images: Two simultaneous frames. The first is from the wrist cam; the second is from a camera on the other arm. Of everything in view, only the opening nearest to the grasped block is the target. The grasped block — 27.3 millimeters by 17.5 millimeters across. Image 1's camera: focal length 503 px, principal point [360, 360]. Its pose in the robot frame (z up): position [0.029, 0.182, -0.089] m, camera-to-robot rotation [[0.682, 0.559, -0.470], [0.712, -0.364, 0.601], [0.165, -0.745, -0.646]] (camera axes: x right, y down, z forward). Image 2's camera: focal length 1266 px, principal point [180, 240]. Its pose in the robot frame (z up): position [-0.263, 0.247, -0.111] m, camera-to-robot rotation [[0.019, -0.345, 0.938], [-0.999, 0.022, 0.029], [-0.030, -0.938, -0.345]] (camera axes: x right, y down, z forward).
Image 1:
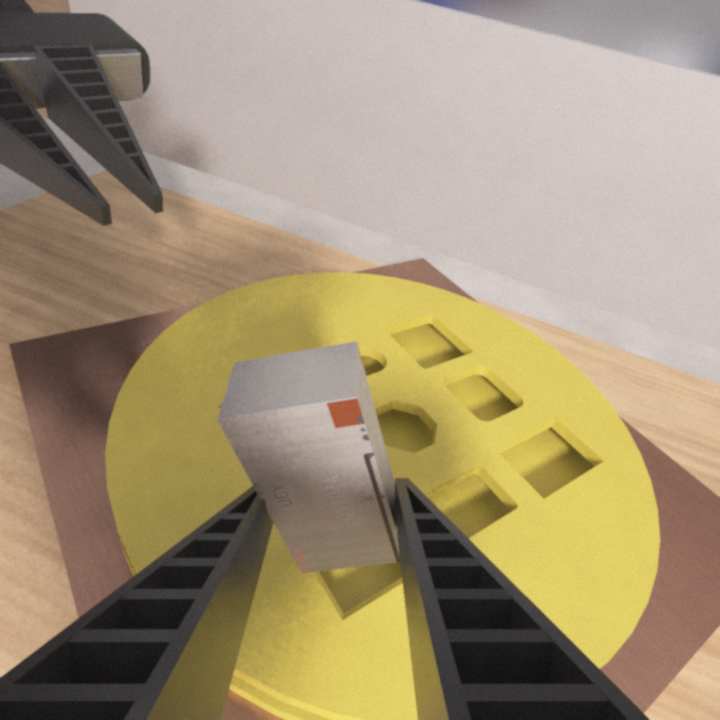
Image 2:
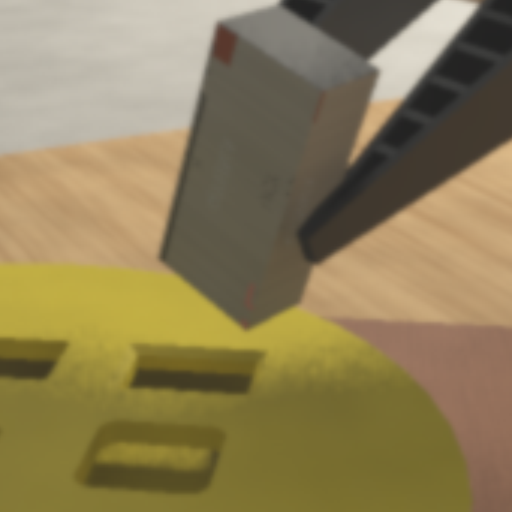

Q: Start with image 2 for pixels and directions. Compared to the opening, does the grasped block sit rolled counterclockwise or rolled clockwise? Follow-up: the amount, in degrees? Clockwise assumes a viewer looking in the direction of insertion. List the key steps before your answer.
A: Across its bottom, its midline runs from [185, 246] to [273, 317]
Matched to the opening, that would run from [167, 263] to [289, 300]
So it's rolled about 33° clockwise
So: Clockwise, 33°
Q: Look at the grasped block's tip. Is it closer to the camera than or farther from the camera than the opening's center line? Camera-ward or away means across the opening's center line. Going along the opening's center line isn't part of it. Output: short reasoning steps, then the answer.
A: Image 2: bottom at [228, 281], opening at [189, 368]
Image 1: bottom at [353, 537], opening at [366, 560]
Let g be the gap along the axis, d the offset away from image 2's camera, and s the offset to the right in image 2
s ≈ 9.0 mm
In image 2 it looks 18.3 mm out along the axis: 0.9 g + 0.44 d - 0.01 s = 18.3
In image 1 it looks -5.6 mm across the axis (right is positive): 0.89 d - 0.45 s = -5.6
Solving: g = 21.3 mm, d = -1.7 mm
So: Closer
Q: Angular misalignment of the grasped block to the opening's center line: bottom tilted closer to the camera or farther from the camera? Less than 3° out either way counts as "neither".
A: Farther
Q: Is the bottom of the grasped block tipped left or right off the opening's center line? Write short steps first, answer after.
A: Bottom at [228, 281]
50 mm back along its center line: [287, 83]
If it were straight, that would be at [224, 51]
The difference has a component of 59.9 px right
At about 5.08 px/mm, that's 59.9 / 5.08 = 11.8 mm
Its tail end leans asin(11.8 / 50) = 14° that way, so its bottom points left
So: Left
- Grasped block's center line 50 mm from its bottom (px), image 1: [302, 407]
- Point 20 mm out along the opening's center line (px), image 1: [379, 525]
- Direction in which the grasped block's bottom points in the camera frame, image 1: [0.21, 0.76, 0.61]
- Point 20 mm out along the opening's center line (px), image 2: [186, 284]
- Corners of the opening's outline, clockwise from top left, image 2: [136, 347], [258, 353], [246, 390], [117, 382]
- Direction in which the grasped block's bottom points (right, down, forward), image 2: [-0.20, 0.78, 0.59]
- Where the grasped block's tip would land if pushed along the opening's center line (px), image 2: [230, 370]
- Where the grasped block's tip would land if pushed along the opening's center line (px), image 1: [341, 574]
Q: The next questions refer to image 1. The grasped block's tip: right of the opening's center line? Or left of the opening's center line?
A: Left
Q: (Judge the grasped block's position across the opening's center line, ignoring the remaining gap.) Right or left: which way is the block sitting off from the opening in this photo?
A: left
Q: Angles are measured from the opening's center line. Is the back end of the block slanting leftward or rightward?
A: It slants leftward.
